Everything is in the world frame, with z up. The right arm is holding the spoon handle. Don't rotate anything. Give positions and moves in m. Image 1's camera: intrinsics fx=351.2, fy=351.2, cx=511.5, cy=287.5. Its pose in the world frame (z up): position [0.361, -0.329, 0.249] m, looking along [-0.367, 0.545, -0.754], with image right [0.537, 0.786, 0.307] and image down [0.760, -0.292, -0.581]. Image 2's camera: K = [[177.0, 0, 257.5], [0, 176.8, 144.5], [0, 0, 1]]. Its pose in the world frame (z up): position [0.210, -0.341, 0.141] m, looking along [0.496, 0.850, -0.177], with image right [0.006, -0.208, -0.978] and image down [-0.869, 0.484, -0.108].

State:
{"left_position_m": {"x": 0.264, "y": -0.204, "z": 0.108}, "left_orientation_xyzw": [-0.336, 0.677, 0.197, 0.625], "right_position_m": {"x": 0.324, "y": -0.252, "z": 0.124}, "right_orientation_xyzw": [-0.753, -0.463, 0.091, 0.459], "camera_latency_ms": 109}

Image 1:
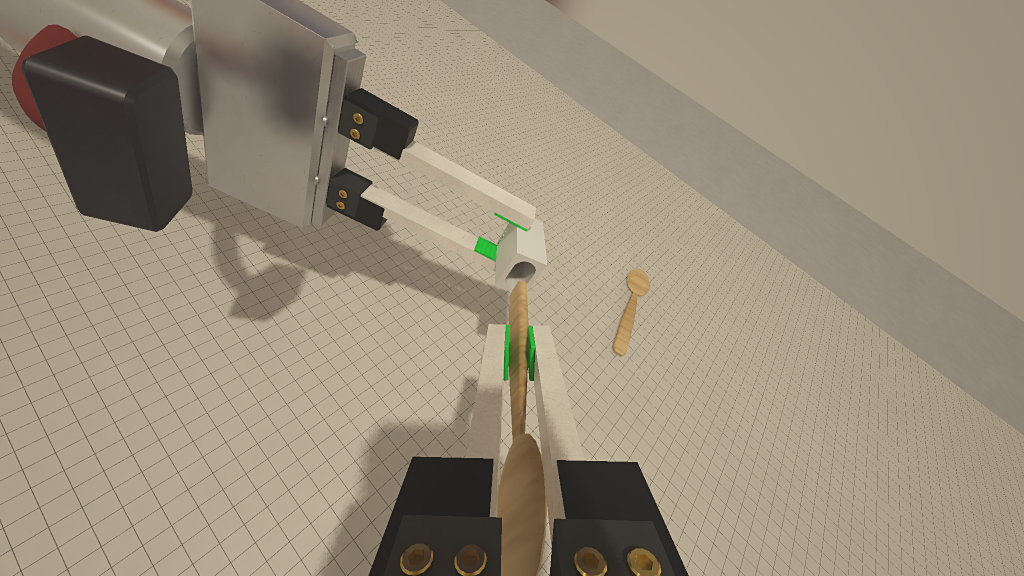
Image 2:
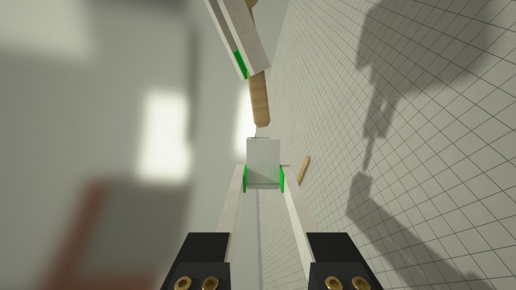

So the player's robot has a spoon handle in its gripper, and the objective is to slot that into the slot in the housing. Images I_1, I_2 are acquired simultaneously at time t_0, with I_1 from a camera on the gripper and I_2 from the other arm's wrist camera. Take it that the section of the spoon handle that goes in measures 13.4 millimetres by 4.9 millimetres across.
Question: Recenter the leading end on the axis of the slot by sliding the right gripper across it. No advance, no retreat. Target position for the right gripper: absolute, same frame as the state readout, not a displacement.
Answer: {"x": 0.325, "y": -0.251, "z": 0.124}
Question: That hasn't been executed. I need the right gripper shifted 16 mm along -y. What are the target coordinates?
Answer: {"x": 0.324, "y": -0.268, "z": 0.124}
